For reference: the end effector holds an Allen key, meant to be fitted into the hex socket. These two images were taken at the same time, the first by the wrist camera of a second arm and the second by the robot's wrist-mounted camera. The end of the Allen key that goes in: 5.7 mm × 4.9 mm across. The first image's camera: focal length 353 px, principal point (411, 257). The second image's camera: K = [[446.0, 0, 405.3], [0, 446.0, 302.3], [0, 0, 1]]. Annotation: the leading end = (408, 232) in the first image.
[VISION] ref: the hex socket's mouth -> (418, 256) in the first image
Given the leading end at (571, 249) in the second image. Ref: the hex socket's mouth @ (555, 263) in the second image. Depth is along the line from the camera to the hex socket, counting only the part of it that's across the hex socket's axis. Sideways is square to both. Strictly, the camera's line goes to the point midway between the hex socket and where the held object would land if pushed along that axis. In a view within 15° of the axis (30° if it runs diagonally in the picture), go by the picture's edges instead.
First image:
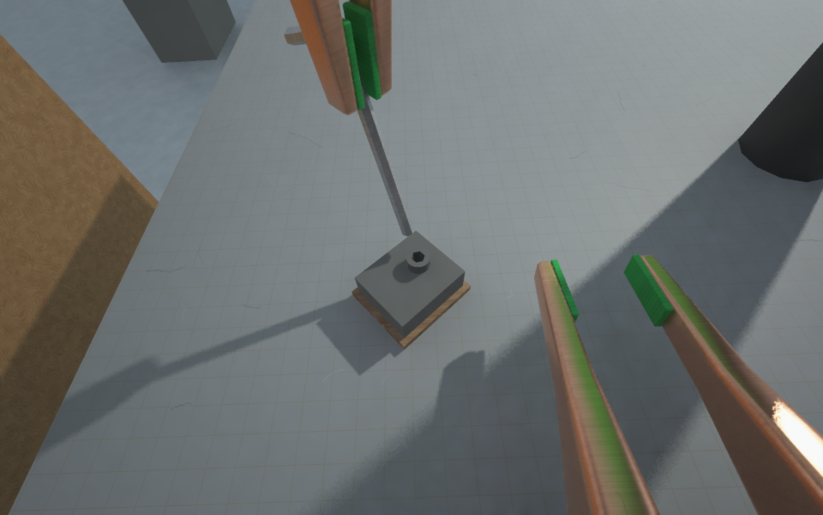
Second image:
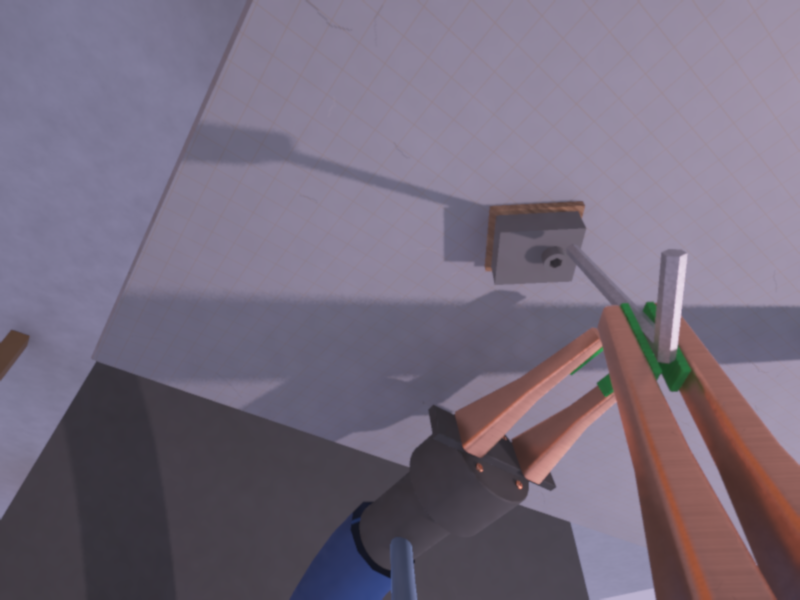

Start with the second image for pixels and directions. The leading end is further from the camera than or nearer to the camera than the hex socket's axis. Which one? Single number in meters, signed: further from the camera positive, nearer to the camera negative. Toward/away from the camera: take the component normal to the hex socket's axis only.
-0.008
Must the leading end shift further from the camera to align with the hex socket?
Yes
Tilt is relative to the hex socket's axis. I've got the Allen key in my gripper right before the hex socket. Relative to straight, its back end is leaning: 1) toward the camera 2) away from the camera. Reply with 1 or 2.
1
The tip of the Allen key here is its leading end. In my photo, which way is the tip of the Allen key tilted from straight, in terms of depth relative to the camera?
Away from the camera
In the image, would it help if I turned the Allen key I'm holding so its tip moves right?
Yes
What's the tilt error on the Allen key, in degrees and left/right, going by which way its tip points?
8° left
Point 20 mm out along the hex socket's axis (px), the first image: (416, 229)
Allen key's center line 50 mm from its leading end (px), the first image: (372, 130)
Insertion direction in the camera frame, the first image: [0.04, 0.55, 0.84]
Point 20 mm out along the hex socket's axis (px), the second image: (566, 292)
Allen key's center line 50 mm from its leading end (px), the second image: (617, 298)
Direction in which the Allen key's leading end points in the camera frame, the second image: [0.02, -0.45, 0.90]
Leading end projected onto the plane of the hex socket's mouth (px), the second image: (569, 244)
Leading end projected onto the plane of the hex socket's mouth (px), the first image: (408, 237)
